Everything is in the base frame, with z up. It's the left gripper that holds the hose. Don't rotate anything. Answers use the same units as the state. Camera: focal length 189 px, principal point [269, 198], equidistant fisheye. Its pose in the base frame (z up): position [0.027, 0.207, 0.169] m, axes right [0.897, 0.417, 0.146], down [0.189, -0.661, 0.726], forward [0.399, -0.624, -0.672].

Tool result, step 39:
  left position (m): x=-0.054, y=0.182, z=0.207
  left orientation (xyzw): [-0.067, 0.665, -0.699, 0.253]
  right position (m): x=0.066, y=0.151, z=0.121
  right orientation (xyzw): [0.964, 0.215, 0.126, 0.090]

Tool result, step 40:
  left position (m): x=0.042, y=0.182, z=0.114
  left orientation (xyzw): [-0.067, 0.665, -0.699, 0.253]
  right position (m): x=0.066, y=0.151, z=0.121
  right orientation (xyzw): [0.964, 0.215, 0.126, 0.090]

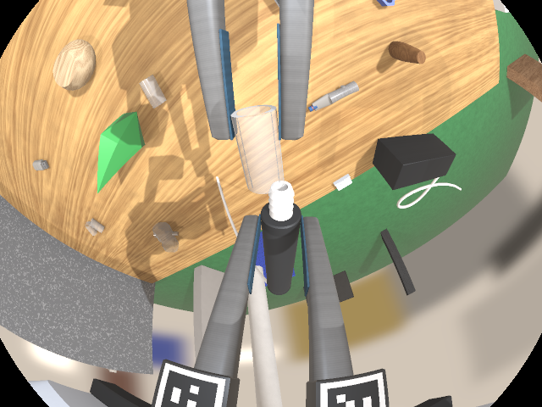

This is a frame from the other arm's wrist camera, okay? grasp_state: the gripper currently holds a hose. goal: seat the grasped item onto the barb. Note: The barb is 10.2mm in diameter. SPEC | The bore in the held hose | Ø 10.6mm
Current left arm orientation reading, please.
[-0.067, 0.665, -0.699, 0.253]
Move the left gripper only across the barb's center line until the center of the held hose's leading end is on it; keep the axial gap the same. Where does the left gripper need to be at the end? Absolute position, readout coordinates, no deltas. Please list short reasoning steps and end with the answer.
Now at x=0.042, y=0.182, z=0.114
Move by x=0.005, y=0.003, z=0.001
x: 0.042 + 0.005 = 0.047
y: 0.182 + 0.003 = 0.185
z: 0.114 + 0.001 = 0.115
Final answer: x=0.047, y=0.185, z=0.115
